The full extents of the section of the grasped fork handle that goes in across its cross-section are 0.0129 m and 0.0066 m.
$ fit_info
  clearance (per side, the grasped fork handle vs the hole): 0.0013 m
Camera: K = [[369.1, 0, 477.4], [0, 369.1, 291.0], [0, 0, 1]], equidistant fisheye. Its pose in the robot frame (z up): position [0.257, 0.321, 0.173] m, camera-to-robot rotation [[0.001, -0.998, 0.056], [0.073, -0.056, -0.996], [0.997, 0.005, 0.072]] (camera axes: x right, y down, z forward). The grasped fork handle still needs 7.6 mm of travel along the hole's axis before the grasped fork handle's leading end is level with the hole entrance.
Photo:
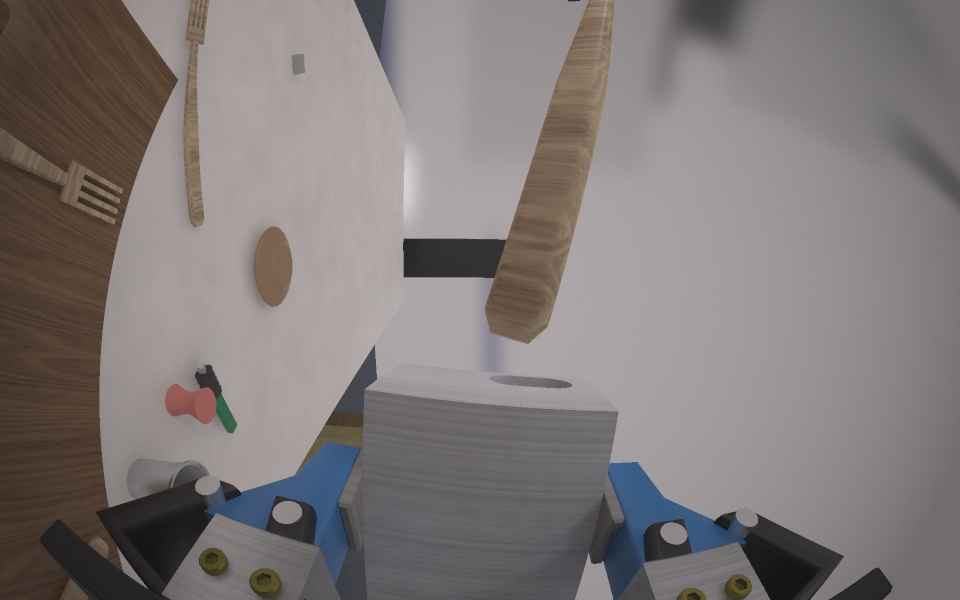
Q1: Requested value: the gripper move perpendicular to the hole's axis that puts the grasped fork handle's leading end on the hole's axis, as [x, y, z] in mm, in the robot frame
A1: [-0.4, 2.0, 4.5]
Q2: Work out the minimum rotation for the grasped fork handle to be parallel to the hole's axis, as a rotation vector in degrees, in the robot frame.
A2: [-1, 13, 6]
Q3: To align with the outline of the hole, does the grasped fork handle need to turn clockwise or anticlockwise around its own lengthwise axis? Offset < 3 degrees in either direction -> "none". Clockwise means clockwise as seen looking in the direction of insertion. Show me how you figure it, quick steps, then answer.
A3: Across its leading end, its midline runs from (491, 333) to (527, 343)
Matched to the hole, that would run from (489, 331) to (528, 344)
So it's rolled about 27° clockwise
So: anticlockwise
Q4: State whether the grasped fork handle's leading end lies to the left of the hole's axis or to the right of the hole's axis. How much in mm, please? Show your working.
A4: Leading end at (509, 338), hole at (530, 381)
Gap along the axis ≈ 7.6 mm
Pushed straight in, it lands at (505, 378)
Its miss has a component of 25.9 px to the left
Scale that way ≈ 5.37 px/mm
Offset = 25.9 / 5.37 = 4.8 mm
So: 4.8 mm left
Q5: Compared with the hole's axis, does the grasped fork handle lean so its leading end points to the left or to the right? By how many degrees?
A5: 12 degrees left
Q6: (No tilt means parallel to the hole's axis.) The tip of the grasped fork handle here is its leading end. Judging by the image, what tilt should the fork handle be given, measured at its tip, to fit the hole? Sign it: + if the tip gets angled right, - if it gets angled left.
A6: 12°
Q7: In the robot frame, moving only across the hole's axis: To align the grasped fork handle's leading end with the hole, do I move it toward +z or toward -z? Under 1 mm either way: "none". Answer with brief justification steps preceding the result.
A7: Move to the right ≈ 4.8 mm, along [-0.09, 0.20, 0.98]
Move further from the camera ≈ -1.1 mm, along [0.01, -0.98, 0.20]
z: 4.8 × 0.98 + -1.1 × 0.2 = 4.5 mm
So: +z
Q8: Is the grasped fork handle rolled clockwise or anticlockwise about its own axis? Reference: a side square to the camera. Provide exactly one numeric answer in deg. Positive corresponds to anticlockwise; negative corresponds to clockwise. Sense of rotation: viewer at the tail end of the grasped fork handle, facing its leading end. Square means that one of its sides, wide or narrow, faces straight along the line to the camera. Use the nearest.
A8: -23
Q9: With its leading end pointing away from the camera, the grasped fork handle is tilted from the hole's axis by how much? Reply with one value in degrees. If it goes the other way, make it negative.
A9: -9
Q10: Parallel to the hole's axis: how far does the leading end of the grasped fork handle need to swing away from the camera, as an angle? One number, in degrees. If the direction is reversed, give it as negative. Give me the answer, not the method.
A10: +9
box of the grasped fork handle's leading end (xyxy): [490, 332, 528, 343]
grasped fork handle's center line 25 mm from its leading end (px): (545, 217)
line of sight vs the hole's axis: 79 degrees
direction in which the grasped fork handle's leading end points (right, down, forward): [-0.31, 0.94, -0.16]
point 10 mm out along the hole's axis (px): (536, 327)
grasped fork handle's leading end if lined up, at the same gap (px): (535, 340)
